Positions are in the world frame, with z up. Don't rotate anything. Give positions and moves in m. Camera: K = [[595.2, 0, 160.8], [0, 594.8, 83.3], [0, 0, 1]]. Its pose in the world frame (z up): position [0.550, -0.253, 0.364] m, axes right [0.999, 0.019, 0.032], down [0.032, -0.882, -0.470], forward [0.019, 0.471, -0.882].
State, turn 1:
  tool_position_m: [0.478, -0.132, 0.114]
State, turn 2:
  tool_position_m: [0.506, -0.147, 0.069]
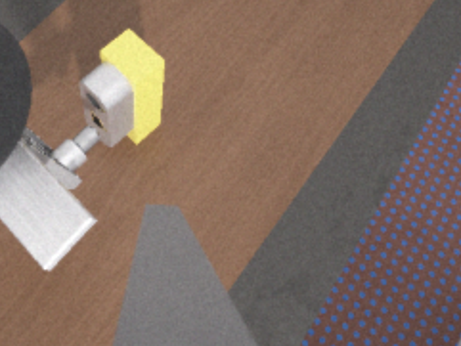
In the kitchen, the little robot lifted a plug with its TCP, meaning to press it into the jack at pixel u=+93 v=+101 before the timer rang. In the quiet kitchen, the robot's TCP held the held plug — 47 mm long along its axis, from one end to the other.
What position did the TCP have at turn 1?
[0.478, -0.132, 0.114]

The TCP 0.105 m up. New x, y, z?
[0.506, -0.147, 0.174]
